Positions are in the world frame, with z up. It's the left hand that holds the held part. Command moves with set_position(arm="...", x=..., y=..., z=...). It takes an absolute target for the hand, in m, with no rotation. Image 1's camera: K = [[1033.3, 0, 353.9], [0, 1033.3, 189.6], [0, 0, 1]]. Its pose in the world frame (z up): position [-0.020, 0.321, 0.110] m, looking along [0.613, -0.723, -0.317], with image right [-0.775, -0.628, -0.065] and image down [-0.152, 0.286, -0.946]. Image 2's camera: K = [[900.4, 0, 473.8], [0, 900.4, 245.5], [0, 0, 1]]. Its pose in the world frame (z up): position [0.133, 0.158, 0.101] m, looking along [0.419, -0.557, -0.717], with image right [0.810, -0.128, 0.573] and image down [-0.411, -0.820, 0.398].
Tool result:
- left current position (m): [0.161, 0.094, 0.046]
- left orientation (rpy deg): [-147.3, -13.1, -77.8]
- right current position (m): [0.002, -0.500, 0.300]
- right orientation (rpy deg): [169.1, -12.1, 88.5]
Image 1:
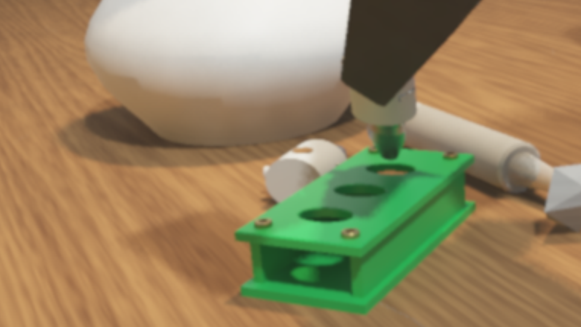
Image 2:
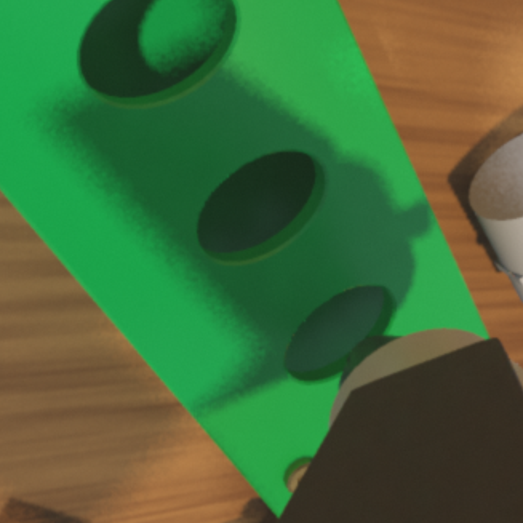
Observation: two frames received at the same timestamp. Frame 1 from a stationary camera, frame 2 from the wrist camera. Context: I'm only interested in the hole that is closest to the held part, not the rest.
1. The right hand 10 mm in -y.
set_position(arm="right", x=0.002, y=-0.510, z=0.300)
